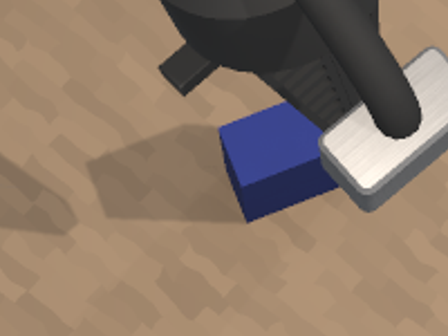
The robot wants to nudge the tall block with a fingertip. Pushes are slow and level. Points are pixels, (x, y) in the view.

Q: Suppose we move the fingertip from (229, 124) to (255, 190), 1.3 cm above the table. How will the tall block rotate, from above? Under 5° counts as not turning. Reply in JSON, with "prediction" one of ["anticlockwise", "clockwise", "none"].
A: {"prediction": "anticlockwise"}
